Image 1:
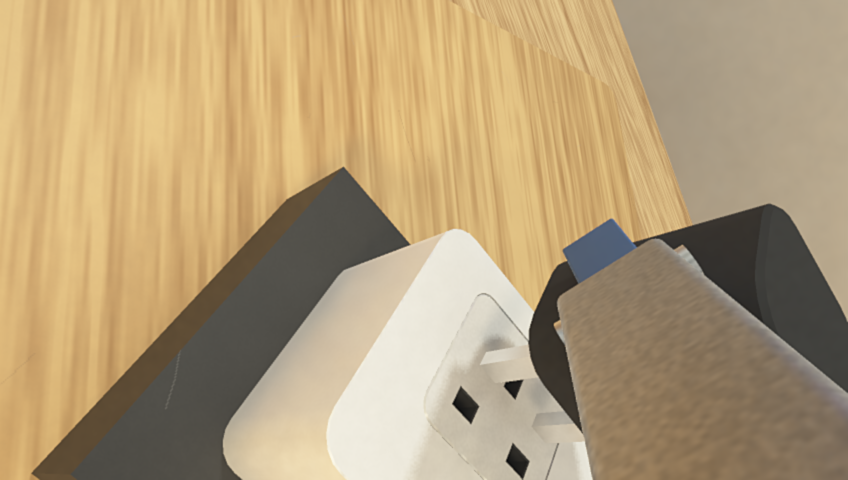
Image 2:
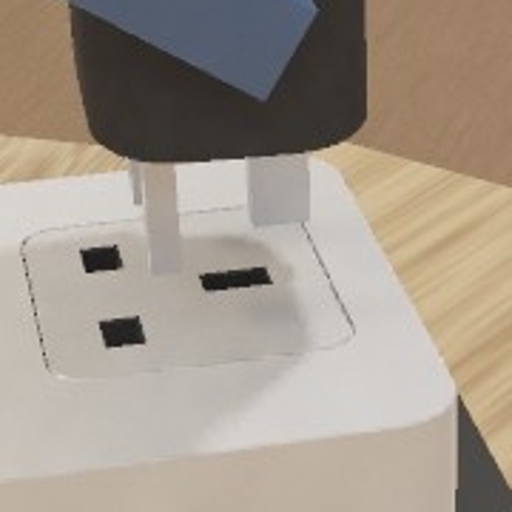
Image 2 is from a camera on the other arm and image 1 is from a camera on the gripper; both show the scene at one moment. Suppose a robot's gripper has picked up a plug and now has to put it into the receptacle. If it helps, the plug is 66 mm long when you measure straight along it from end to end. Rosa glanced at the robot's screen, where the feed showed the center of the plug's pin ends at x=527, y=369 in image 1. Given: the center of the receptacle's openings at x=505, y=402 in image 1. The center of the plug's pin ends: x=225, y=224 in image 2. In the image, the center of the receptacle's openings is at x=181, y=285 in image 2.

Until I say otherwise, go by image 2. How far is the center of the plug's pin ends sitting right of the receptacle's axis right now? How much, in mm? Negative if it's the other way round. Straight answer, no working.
+6.6
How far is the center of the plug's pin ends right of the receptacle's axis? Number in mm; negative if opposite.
+6.6
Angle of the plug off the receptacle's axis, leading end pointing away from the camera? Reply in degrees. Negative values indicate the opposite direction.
0
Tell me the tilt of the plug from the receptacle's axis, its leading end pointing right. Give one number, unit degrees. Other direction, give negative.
-1
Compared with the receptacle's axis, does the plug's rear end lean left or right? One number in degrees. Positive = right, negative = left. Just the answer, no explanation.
+1
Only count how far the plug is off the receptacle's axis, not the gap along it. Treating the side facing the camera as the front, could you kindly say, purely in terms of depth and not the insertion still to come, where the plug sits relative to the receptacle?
Behind it
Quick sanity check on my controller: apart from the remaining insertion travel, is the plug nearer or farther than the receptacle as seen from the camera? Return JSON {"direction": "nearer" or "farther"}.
{"direction": "farther"}
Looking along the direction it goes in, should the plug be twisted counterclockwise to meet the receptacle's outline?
Yes.
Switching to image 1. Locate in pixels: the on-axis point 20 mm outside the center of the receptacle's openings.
x=571, y=396
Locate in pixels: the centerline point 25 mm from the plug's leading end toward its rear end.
x=615, y=356
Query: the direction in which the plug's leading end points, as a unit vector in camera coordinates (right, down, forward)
[-0.68, 0.26, 0.69]
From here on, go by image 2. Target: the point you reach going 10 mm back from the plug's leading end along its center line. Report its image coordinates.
x=221, y=155
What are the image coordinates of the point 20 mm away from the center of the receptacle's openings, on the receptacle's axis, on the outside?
x=169, y=146
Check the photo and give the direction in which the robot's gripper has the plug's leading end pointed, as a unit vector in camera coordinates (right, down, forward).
[0.00, 0.79, 0.61]
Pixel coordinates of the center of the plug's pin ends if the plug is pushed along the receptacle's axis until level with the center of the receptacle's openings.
x=228, y=268
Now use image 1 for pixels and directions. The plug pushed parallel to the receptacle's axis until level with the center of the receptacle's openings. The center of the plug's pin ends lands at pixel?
x=507, y=372
